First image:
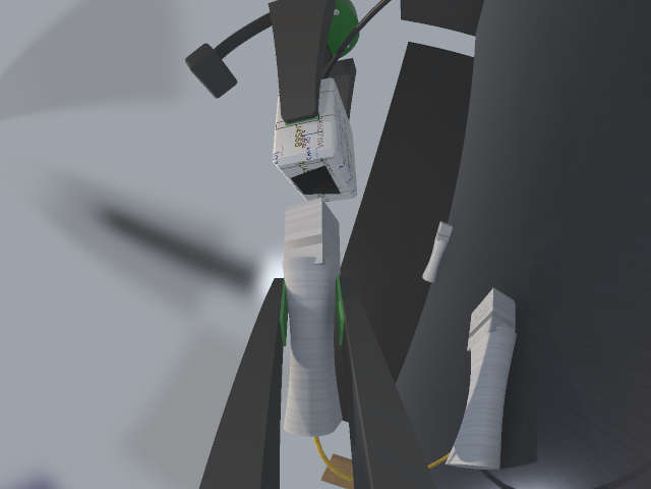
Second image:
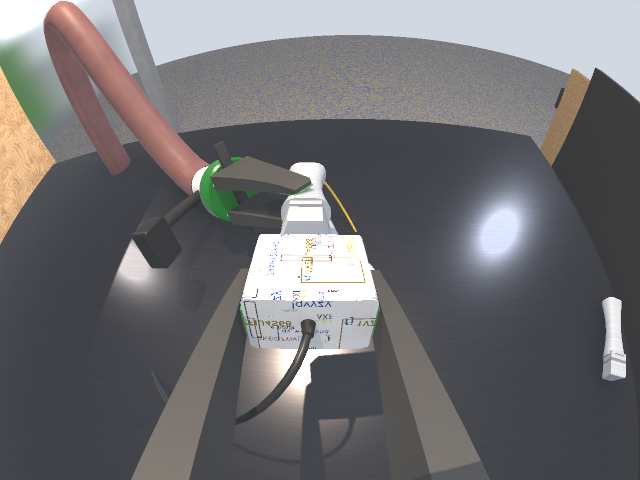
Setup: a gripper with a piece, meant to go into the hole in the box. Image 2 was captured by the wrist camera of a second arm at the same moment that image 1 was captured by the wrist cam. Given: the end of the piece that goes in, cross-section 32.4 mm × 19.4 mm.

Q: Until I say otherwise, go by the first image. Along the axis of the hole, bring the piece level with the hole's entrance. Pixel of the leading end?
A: (311, 182)
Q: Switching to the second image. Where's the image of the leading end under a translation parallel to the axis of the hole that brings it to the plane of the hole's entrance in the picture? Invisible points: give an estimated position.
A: (304, 251)
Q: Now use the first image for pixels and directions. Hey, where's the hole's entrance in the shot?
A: (315, 183)
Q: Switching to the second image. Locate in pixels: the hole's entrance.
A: (309, 253)
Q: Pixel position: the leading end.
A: (305, 235)
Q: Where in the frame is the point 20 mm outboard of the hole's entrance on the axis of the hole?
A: (309, 233)
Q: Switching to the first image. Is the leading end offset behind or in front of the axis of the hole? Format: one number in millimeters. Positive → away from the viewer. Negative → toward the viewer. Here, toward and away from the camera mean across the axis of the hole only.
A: -1.9
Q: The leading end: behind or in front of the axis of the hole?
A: in front
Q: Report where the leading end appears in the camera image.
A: (311, 212)
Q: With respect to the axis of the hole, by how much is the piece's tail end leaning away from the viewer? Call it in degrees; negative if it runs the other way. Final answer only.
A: 0
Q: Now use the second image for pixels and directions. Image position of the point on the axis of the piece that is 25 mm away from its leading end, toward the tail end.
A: (305, 214)
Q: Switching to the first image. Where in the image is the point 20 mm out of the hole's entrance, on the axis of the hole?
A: (315, 220)
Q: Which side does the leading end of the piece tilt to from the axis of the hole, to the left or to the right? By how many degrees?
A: 0 deg
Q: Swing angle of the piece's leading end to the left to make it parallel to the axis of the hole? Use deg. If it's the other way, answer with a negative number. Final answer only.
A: 0
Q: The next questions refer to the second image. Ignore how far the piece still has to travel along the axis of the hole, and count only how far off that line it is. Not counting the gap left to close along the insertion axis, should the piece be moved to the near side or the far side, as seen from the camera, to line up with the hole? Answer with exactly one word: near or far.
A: far
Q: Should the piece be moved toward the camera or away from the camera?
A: away from the camera
